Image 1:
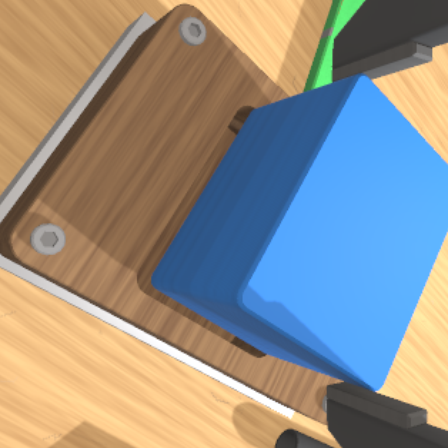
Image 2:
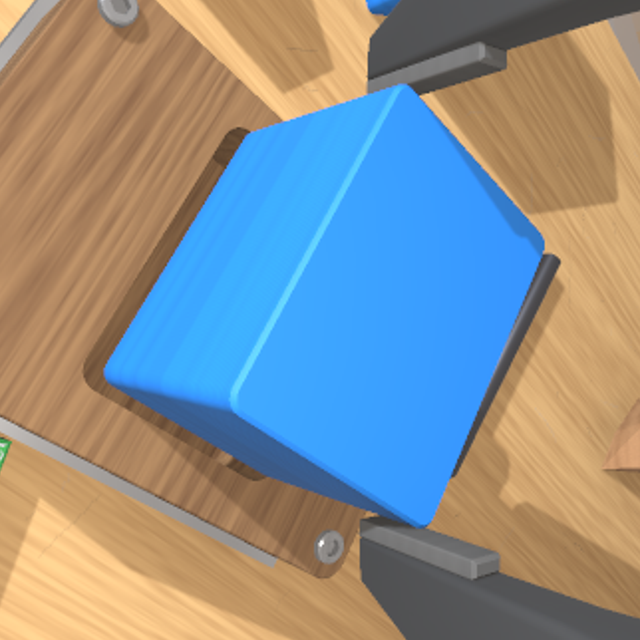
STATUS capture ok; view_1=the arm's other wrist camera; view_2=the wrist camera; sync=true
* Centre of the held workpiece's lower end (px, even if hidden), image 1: (263, 232)
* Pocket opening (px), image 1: (254, 232)
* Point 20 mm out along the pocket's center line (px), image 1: (306, 233)
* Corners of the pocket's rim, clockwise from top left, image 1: (244, 98), (349, 193), (264, 362), (129, 284)
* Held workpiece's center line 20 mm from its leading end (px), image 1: (317, 233)
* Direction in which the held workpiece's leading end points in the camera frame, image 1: [-0.61, 0.00, 0.79]
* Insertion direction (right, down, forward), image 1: [-0.61, 0.00, 0.79]
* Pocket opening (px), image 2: (250, 305)
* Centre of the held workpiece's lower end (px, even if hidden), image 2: (262, 306)
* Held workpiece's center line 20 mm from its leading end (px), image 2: (339, 307)
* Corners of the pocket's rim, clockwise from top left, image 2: (235, 118), (383, 251), (263, 488), (72, 378)
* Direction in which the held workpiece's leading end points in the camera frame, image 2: [-0.63, -0.01, 0.78]
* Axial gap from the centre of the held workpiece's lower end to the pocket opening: 3.7 mm
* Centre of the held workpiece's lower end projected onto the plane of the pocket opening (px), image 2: (250, 305)
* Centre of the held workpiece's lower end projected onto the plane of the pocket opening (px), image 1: (254, 232)

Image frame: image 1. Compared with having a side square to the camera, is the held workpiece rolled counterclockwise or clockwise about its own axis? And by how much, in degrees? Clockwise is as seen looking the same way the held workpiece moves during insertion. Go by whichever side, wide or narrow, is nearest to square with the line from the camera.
32 degrees clockwise

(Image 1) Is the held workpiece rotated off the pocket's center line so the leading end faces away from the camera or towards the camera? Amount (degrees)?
0 degrees

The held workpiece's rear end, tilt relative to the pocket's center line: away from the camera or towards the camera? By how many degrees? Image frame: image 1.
0 degrees

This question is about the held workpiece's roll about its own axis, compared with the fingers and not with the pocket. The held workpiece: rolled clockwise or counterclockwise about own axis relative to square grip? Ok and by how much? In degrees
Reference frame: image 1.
32 degrees clockwise
